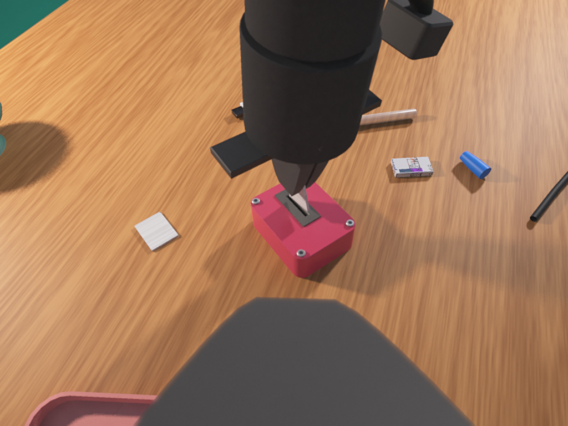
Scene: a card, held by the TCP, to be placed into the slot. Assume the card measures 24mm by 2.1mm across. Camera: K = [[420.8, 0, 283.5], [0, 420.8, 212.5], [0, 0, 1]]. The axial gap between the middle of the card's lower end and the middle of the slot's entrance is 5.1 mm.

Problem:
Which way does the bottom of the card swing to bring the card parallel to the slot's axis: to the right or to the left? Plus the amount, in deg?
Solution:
Left, 8 deg
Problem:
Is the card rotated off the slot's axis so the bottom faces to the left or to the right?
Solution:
Right
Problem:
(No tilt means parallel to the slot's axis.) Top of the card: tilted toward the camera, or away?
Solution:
Away
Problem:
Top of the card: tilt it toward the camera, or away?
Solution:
Toward
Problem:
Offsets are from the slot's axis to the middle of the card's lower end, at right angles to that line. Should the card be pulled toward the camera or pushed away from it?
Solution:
pushed
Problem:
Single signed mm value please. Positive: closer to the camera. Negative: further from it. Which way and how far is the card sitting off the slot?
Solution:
2.2
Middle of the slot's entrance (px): (297, 205)
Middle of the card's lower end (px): (299, 203)
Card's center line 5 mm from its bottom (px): (298, 198)
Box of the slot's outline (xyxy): [286, 194, 308, 216]
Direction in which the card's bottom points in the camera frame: [0.17, 0.71, 0.68]
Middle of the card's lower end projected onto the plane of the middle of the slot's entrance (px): (299, 207)
